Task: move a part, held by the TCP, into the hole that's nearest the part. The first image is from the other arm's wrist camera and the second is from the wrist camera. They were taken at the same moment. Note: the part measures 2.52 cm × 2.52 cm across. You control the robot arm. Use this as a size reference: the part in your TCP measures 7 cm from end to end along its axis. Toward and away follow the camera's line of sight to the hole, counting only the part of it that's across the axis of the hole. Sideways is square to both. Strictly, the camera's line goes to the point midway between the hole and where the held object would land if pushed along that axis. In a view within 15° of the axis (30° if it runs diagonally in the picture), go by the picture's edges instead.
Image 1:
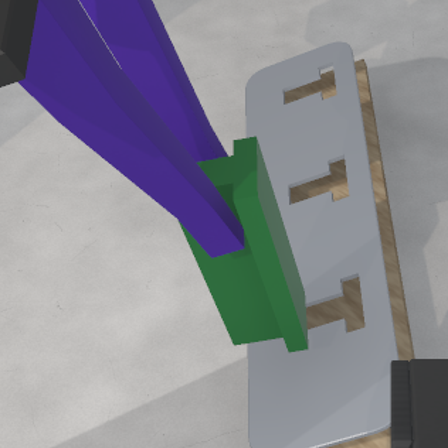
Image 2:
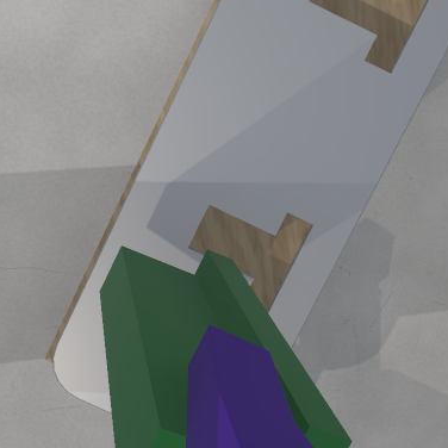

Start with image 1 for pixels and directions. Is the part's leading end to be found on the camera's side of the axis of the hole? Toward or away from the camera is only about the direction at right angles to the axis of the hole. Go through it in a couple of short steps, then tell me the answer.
Image 1: tip at (270, 326), hole at (328, 309)
Image 2: tip at (160, 288), hole at (244, 248)
Let g be the gap along the axis, d the offset away from image 1's camera, and s the offset to the right in image 1
s ≈ -20.0 mm
In image 1 it looks 6.1 mm out along the axis: 0.69 g + 0.72 d + 0.03 s = 6.1
In image 2 it looks 4.6 mm out along the axis: 0.26 g - 0.93 d + 0.25 s = 4.6
Solving: g = 15.9 mm, d = -5.9 mm
Final answer: yes

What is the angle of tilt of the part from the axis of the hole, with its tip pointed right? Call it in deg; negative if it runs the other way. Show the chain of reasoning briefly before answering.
Tip at (270, 326)
50 mm back along its center line: (231, 222)
If it were straight, that would be at (197, 231)
The difference has a component of 32.5 px right
At about 3.4 px/mm, that's 32.5 / 3.4 = 9.6 mm
Its tail end leans asin(9.6 / 50) = 11° that way, so its tip points left
Final answer: -11
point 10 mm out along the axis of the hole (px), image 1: (317, 293)
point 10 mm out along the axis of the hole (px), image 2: (247, 258)
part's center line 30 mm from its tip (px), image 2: (181, 350)
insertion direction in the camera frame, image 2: [0.01, -0.12, 0.99]
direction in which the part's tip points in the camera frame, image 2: [-0.18, -0.21, 0.96]
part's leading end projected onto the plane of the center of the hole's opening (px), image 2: (164, 268)
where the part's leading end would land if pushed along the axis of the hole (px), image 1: (289, 351)

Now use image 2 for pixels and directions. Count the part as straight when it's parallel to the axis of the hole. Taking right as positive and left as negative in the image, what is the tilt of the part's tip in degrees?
-11°

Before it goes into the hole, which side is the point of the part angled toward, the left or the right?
It's angled toward the left.
